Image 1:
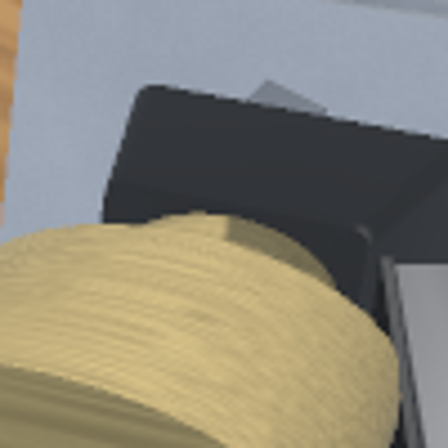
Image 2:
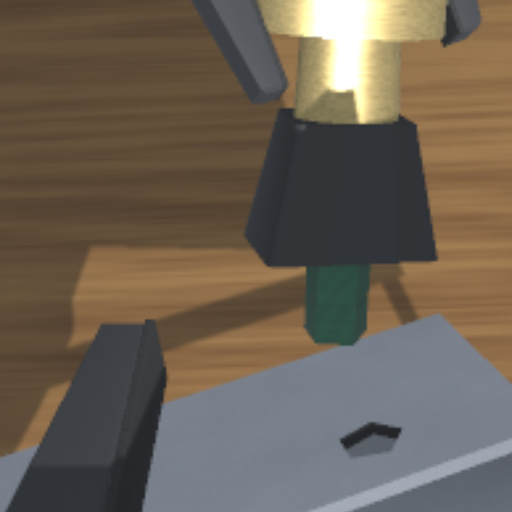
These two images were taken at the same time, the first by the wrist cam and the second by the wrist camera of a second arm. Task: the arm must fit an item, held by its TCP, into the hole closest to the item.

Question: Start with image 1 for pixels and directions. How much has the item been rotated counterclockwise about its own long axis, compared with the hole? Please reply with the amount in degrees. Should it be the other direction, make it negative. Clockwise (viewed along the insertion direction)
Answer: 0.3

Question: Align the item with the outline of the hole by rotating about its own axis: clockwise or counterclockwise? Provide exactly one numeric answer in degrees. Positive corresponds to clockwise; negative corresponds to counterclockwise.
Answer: 0.3

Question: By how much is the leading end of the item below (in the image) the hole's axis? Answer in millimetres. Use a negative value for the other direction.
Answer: -1

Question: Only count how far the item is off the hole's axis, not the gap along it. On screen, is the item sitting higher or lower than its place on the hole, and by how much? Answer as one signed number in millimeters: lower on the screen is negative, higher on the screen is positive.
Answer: +1 mm

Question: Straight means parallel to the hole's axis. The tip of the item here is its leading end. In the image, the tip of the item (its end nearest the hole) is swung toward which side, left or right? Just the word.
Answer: right

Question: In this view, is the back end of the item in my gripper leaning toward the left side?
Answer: Yes

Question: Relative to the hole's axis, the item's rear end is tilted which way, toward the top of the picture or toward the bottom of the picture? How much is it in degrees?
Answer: 2.0 degrees up

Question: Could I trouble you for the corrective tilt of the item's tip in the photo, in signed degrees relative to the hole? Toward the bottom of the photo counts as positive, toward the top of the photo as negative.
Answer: -2.0°

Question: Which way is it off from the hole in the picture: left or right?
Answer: Right

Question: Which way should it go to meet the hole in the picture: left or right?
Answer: Left
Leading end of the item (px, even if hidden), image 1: (315, 179)
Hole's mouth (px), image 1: (275, 134)
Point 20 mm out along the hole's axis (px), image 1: (284, 169)
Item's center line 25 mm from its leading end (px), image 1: (273, 229)
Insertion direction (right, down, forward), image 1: [0.00, -0.38, 0.93]
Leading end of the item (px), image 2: (334, 335)
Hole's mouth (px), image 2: (370, 439)
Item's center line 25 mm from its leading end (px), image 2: (340, 224)
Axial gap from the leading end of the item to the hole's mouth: 30 mm
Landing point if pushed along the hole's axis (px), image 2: (361, 446)
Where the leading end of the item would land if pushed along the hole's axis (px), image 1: (296, 125)

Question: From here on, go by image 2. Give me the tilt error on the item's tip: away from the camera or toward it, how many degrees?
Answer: Toward the camera, 3.2°

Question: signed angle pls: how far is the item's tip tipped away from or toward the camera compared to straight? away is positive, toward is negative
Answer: -3.2°
